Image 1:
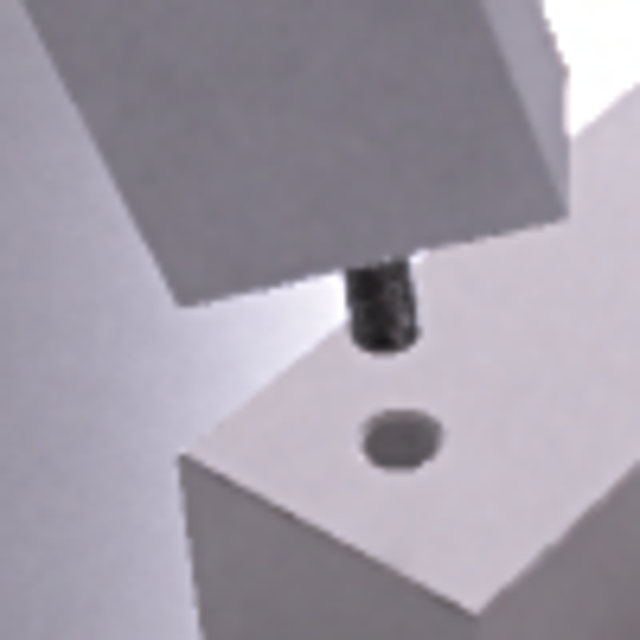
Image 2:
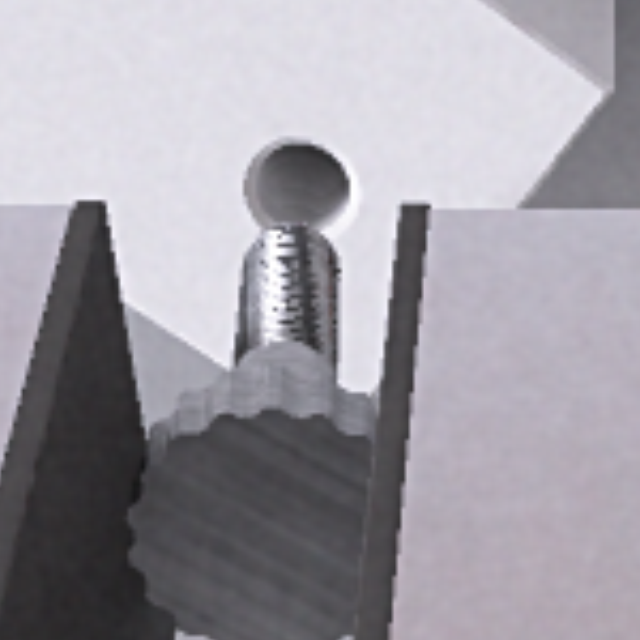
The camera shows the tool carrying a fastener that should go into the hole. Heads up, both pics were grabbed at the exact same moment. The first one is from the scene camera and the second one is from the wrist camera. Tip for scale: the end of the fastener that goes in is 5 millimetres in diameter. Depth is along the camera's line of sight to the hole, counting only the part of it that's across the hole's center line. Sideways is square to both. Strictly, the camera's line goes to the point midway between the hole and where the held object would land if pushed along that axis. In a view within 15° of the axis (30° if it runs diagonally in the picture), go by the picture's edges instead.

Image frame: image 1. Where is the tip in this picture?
(386, 330)

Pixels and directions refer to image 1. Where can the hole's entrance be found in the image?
(399, 440)

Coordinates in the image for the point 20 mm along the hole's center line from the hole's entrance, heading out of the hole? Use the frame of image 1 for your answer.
(383, 217)

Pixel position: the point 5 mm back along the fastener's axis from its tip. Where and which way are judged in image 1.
(379, 278)

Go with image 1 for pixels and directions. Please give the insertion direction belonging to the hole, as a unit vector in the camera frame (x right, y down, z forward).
[0.02, 0.73, 0.69]

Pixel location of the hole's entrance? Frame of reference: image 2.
(302, 191)

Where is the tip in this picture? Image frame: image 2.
(291, 264)

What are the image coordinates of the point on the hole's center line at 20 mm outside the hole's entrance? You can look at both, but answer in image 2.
(255, 328)

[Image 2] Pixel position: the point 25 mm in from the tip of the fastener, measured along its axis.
(277, 489)

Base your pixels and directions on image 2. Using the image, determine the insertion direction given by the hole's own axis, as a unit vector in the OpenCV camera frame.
[-0.04, -0.46, 0.89]

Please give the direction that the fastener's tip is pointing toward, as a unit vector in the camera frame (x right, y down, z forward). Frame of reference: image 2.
[-0.13, -0.49, 0.86]

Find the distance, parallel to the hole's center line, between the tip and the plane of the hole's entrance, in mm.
11 mm

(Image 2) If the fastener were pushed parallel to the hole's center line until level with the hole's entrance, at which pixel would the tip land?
(314, 196)

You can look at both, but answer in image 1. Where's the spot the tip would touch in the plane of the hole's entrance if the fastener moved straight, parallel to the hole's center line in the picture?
(395, 446)
